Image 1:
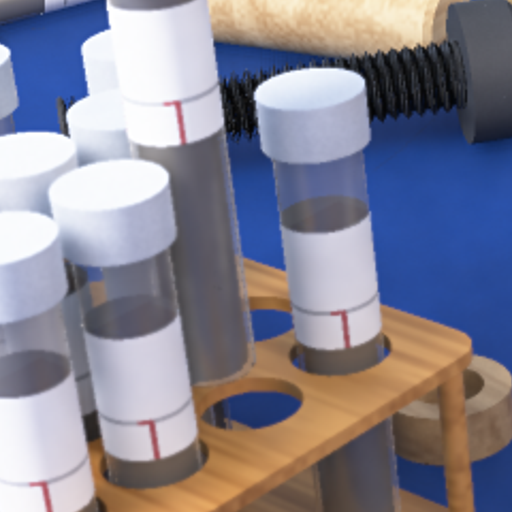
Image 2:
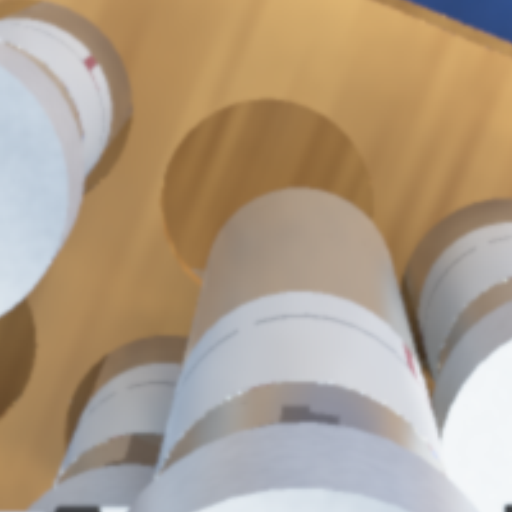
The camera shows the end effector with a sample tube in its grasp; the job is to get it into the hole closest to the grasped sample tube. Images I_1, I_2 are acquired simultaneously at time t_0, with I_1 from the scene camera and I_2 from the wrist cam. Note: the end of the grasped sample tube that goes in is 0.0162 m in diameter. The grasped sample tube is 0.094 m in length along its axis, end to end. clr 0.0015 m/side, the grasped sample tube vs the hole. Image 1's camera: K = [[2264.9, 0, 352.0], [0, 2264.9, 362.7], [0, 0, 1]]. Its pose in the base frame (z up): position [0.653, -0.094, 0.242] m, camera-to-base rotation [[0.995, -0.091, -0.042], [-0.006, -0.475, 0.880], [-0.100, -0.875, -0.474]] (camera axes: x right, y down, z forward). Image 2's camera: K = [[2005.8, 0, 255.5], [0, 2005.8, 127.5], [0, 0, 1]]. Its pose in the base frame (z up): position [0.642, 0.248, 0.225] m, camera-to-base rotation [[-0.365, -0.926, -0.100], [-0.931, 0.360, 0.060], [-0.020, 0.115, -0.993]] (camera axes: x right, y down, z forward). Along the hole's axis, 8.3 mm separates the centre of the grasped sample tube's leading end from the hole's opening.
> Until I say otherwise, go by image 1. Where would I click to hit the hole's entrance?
[250, 403]

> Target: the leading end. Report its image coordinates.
[211, 368]

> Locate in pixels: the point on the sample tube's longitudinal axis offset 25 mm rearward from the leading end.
[192, 241]

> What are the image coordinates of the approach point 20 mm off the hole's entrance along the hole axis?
[236, 304]

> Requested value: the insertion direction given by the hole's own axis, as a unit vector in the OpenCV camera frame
[0.10, 0.88, 0.47]

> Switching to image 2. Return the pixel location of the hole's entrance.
[266, 204]

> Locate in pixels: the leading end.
[299, 278]

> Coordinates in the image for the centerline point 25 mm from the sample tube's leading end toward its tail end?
[300, 342]

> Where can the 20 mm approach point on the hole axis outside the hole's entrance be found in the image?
[263, 242]

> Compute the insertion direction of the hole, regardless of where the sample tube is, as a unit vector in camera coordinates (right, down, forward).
[0.02, -0.12, 0.99]

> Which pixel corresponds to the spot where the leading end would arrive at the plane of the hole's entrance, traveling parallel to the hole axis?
[299, 261]

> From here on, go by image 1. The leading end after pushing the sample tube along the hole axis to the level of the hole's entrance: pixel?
[217, 408]

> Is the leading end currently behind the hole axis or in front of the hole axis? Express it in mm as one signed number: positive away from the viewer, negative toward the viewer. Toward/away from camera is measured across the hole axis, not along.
0

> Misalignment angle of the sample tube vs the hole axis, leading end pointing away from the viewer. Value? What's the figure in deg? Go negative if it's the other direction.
0
